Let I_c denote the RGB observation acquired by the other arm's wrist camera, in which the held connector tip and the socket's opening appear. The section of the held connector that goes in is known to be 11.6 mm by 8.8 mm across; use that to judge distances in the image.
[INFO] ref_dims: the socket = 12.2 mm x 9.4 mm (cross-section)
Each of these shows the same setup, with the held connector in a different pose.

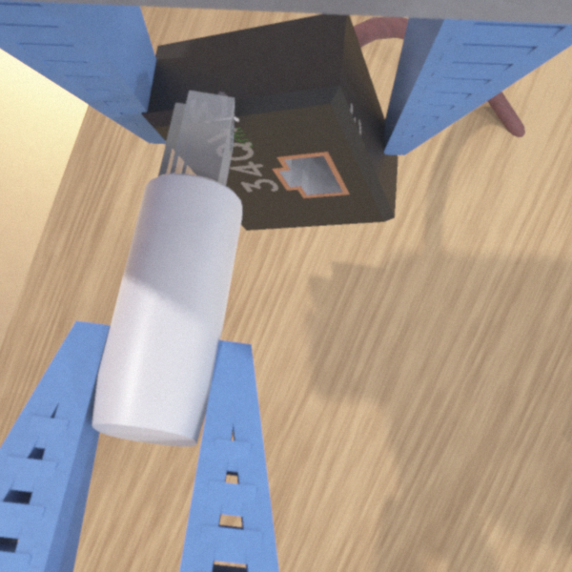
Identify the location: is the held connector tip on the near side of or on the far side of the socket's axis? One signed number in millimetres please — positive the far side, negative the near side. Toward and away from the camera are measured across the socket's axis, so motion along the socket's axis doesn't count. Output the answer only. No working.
-14.4
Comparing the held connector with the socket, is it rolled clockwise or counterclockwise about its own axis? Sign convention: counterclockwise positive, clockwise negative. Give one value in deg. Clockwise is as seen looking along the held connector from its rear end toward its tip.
-26
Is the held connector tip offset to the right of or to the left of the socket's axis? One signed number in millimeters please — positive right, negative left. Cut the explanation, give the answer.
-18.0
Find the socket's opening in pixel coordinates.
[314, 176]
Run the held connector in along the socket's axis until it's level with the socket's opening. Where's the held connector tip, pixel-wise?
[214, 110]
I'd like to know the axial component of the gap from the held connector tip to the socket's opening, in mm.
1.4 mm

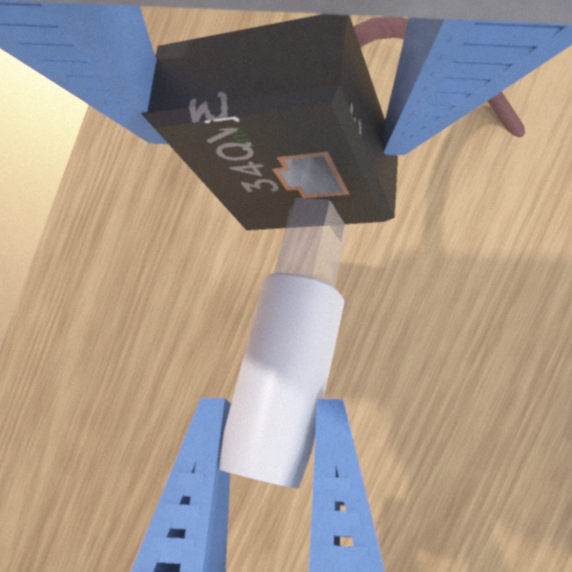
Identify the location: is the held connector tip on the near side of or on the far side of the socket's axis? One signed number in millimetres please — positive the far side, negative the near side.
6.1
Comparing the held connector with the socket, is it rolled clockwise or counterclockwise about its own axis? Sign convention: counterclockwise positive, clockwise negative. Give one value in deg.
0
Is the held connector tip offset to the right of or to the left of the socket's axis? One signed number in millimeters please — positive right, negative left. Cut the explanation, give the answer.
2.2
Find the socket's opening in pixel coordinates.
[314, 176]
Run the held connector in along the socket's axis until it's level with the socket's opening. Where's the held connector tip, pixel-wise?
[324, 194]
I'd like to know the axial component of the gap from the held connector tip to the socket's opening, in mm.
3.9 mm

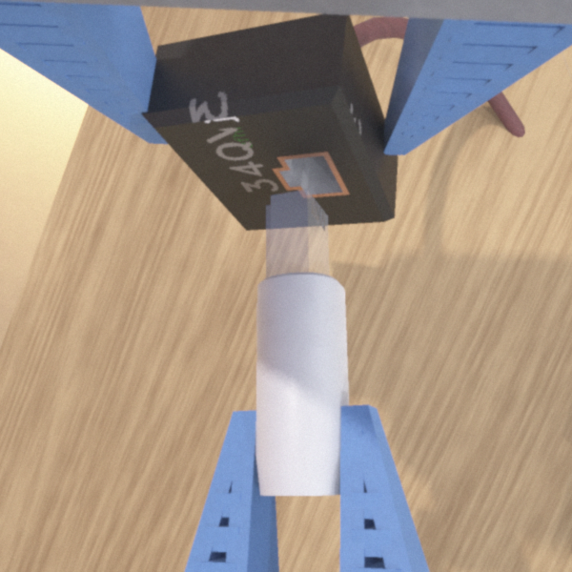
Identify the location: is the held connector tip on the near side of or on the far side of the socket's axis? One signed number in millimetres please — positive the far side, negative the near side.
0.7
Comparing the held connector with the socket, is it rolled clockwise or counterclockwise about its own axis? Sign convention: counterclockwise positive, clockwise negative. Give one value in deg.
0
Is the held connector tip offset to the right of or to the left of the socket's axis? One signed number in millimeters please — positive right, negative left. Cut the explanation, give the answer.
-2.0
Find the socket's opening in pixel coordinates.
[314, 176]
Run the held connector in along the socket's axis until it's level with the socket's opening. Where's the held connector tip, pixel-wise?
[303, 177]
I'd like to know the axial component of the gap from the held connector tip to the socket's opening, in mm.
5.7 mm

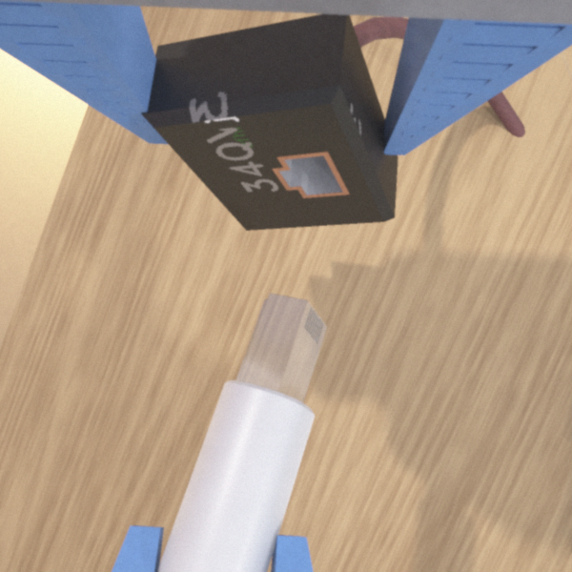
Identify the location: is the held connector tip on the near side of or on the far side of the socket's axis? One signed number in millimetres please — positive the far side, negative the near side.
0.1
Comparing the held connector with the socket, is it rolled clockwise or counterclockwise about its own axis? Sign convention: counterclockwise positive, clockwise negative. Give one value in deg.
-2
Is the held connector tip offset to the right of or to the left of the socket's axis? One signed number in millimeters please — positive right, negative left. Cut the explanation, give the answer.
0.0
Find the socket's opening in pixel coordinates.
[314, 176]
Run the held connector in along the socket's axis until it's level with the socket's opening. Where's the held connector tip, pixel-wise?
[314, 176]
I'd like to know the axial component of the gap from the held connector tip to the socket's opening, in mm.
25.2 mm

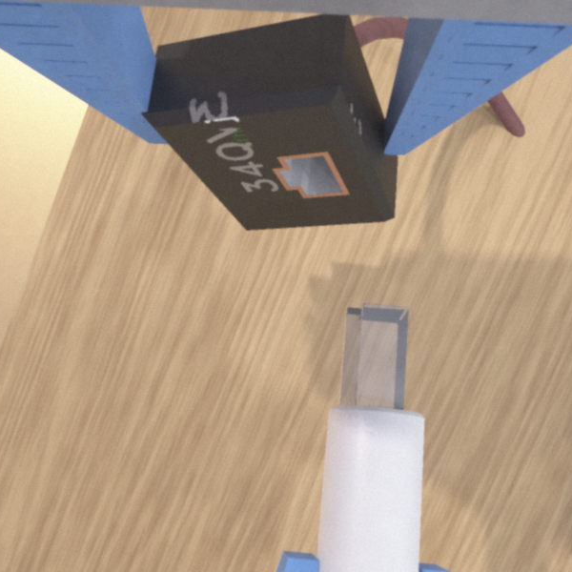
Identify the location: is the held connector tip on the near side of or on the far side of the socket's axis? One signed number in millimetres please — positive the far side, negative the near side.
-4.3
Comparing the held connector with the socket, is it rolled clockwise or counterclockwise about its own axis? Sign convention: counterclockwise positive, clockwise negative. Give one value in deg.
-19
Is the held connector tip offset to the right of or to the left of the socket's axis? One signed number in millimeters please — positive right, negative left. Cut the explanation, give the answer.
13.1
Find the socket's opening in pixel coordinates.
[314, 176]
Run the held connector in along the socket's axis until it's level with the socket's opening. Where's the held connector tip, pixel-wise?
[390, 168]
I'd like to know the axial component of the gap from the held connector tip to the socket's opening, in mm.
26.2 mm
